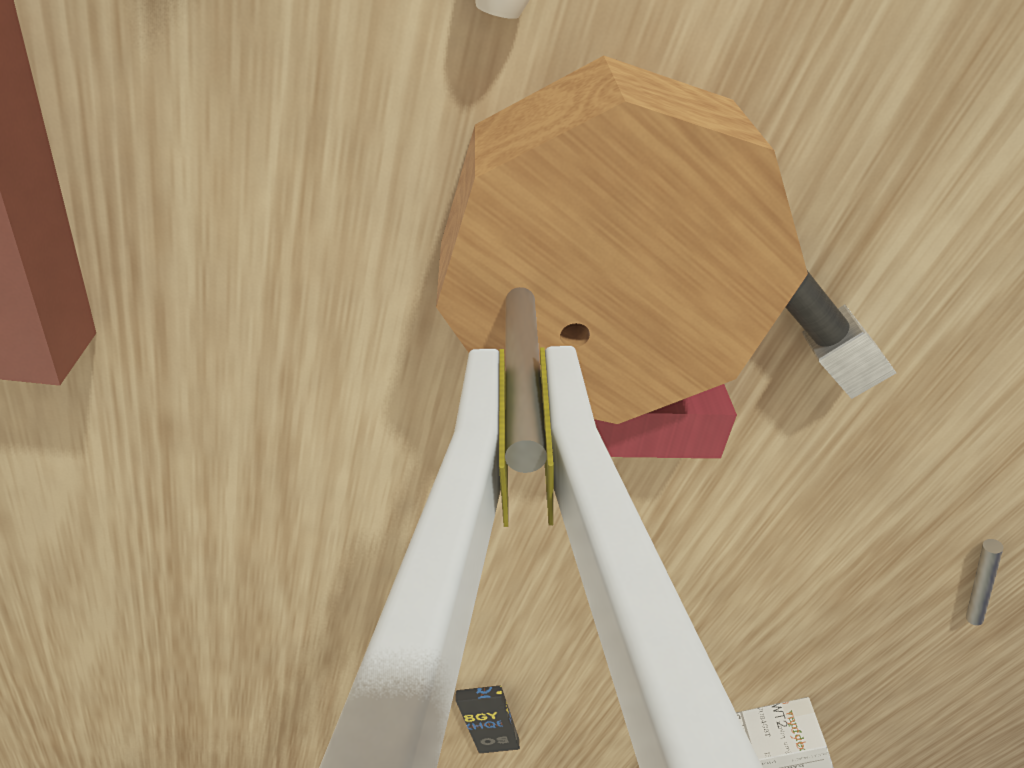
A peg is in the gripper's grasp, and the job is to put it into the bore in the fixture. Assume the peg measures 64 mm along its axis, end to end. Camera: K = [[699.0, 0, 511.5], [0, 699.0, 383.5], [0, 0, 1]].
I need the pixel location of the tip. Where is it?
(520, 300)

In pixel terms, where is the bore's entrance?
(574, 335)

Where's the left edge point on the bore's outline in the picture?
(560, 337)

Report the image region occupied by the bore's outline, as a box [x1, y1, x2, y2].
[560, 323, 589, 347]

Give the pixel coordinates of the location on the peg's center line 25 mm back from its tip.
(522, 349)

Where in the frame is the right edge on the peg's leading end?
(534, 298)

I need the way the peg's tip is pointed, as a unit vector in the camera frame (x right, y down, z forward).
[-0.01, -0.55, 0.84]

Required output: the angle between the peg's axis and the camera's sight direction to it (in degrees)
26

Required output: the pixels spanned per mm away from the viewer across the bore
2.9

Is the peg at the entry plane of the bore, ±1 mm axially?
Yes

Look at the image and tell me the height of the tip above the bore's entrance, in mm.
1

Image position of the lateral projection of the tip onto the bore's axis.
(575, 336)

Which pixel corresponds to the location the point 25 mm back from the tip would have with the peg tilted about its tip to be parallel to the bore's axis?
(525, 360)

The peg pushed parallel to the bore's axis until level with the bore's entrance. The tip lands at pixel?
(520, 299)

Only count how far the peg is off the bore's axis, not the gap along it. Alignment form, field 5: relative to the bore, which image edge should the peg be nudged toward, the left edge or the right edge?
Right edge

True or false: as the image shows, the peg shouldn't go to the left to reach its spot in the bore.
True

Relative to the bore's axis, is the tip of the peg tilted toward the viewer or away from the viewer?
Away

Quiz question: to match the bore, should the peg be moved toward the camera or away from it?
Away from it

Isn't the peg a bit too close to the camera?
Yes

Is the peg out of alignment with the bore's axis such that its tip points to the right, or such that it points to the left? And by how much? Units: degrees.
1 degree right

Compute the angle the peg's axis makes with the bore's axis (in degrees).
8
